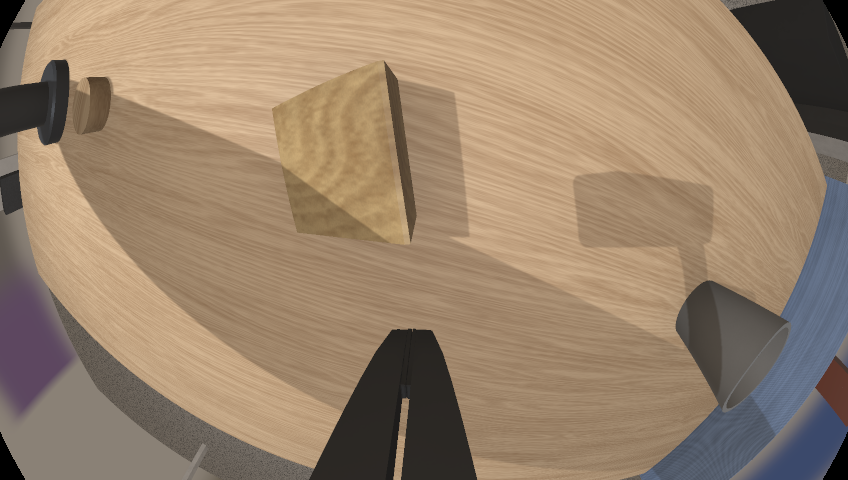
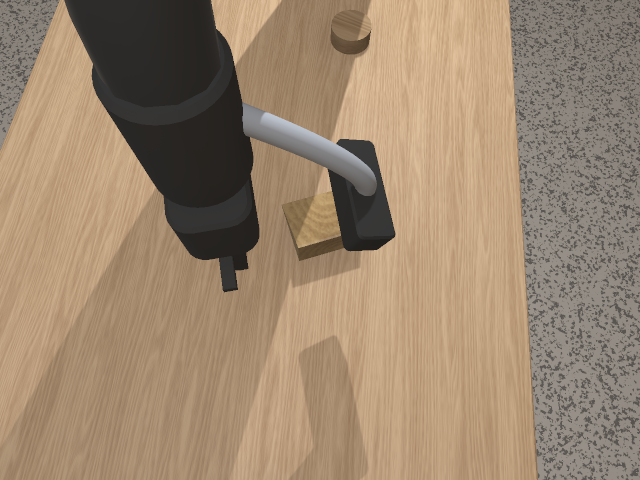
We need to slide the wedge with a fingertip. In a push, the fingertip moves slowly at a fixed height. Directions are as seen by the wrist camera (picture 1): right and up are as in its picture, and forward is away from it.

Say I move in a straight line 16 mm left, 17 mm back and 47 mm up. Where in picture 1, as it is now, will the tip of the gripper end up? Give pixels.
(368, 228)

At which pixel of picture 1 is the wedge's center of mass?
(352, 157)

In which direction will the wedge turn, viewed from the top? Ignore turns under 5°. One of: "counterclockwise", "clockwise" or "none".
none

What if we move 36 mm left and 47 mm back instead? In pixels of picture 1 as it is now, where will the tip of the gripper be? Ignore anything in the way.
(293, 375)

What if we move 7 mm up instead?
(412, 319)

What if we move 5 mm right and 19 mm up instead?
(422, 293)

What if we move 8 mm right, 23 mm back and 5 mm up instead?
(432, 341)

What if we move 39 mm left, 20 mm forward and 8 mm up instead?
(340, 305)

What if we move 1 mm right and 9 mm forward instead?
(415, 329)
